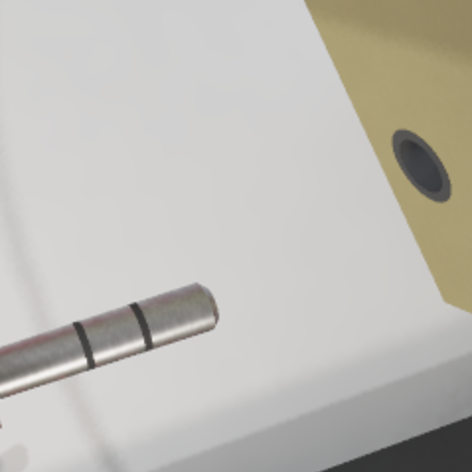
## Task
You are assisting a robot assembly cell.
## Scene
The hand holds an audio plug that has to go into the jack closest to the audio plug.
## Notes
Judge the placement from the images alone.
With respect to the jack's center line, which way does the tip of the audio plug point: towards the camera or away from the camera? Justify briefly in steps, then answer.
If it were straight, the audio plug would be seen about 80° from end-on
It's seen about 76° from end-on
Its tail end leans 80 - 76 = 4° towards the camera, so its tip points away from the camera
Answer: Away

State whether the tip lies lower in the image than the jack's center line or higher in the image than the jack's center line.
Lower

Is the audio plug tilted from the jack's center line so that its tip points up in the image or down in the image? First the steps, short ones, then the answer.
Tip at (211, 303)
20 mm back along its center line: (60, 353)
If it were straight, that would be at (73, 382)
The difference has a component of 32.0 px up in the image
At about 7.97 px/mm, that's 32.0 / 7.97 = 4.0 mm
Its tail end leans asin(4.0 / 20) = 12° that way, so its tip points down in the image
Answer: Down

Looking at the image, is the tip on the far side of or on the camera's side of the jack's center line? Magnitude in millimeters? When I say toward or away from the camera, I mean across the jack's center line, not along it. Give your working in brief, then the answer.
Tip at (211, 303), jack at (421, 166)
Gap along the axis ≈ 26.0 mm
Pushed straight in, it lands at (395, 198)
Its miss has a component of 39.4 px away from the camera
Scale that way ≈ 3.54 px/mm
Offset = 39.4 / 3.54 = 11.1 mm
Answer: Far side, 11.1 mm

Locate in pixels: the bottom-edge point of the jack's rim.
(439, 191)

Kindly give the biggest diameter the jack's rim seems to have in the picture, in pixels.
63 px

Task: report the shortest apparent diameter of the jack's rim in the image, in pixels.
27 px

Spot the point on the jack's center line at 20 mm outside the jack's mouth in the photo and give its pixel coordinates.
(265, 255)

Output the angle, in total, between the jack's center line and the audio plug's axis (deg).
12°
